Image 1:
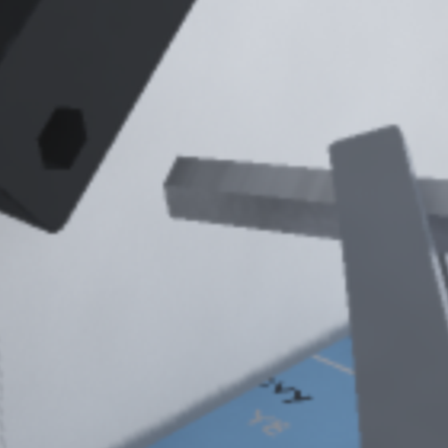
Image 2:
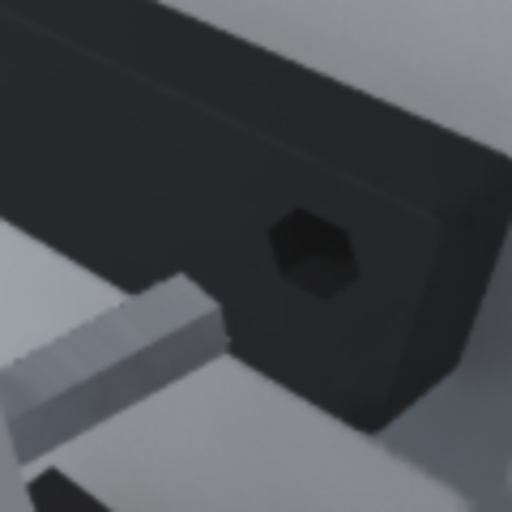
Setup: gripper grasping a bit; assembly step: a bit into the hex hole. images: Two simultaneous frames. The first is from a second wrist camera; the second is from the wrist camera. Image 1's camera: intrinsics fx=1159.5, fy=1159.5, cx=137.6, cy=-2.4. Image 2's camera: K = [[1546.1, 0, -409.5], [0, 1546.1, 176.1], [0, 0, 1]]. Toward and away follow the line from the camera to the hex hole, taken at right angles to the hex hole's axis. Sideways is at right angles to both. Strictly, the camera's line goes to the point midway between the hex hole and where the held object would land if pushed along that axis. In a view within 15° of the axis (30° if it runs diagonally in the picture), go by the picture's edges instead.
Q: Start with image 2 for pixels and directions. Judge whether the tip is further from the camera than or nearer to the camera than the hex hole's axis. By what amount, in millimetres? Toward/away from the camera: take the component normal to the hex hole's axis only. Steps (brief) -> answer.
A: Image 2: tip at [196, 315], hex hole at [312, 254]
Image 1: tip at [180, 188], hex hole at [62, 138]
Let g be the gap along the axis, d the offset away from image 2's camera, and s the offset downward in image 2
s ≈ -1.5 mm
In image 2 it looks 10.4 mm out along the axis: 0.68 g + 0.73 d + 0.01 s = 10.4
In image 1 it looks 15.6 mm out along the axis: 0.74 g - 0.46 d - 0.49 s = 15.6
Solving: g = 18.3 mm, d = -2.8 mm
Answer: Nearer, 2.8 mm

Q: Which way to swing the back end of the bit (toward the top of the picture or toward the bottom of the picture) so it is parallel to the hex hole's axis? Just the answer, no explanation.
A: Down

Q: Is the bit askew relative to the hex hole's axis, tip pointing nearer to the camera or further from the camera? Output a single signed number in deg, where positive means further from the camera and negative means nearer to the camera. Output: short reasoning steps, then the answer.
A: Tip at [196, 315]
10 mm back along its center line: [105, 364]
If it were straight, that would be at [121, 368]
The difference has a component of 11.8 px further from the camera
At about 7.81 px/mm, that's 11.8 / 7.81 = 1.5 mm
Its back end leans asin(1.5 / 10) = 9° that way, so its tip points nearer to the camera
Answer: -9

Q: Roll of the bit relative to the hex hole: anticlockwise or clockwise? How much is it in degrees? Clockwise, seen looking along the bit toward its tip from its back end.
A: Clockwise, 7°

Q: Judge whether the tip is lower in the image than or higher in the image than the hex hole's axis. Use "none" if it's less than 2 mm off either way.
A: none

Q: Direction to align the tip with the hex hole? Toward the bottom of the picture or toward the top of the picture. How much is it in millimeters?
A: Down, 1.5 mm

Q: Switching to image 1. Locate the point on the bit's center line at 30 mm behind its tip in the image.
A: [406, 213]

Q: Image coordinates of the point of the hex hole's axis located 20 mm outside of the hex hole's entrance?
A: [180, 179]

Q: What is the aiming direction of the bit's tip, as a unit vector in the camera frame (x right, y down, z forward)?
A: [-0.77, 0.02, 0.64]

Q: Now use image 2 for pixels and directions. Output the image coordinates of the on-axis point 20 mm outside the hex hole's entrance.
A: [176, 351]

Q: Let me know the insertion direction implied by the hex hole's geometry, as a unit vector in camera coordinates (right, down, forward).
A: [0.80, -0.40, 0.46]

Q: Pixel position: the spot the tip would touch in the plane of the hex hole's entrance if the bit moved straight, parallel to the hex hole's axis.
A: [320, 227]

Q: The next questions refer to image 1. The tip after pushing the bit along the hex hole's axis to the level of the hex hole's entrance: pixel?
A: [74, 151]

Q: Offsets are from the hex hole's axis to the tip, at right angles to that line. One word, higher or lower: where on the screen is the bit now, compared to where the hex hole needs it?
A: lower
